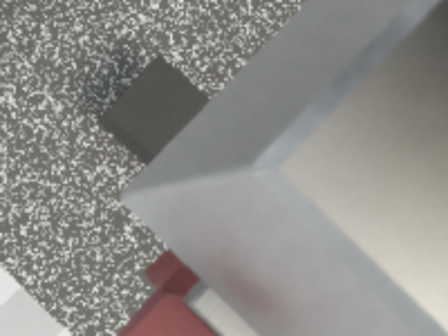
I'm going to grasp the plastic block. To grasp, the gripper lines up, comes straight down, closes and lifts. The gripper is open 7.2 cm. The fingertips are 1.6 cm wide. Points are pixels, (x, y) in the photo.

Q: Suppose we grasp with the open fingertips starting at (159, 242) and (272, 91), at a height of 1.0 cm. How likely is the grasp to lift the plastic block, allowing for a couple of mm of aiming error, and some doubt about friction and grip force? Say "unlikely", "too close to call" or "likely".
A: too close to call
